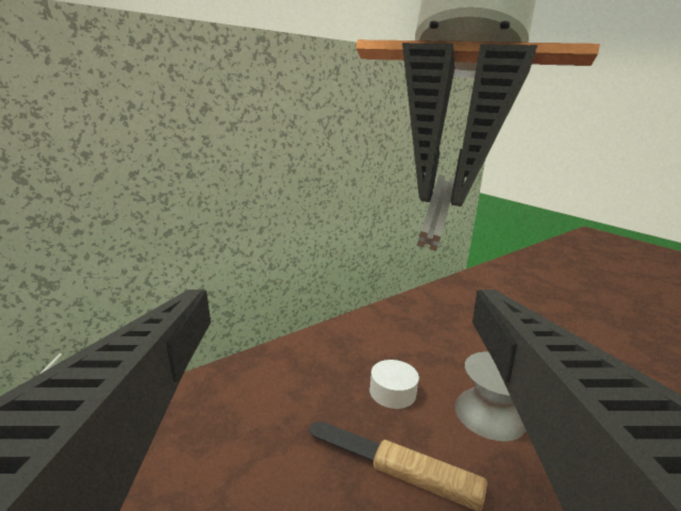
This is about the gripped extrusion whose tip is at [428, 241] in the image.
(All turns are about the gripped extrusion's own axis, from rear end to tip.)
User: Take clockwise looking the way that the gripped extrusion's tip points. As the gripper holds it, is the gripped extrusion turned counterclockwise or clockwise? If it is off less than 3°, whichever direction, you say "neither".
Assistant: Counterclockwise
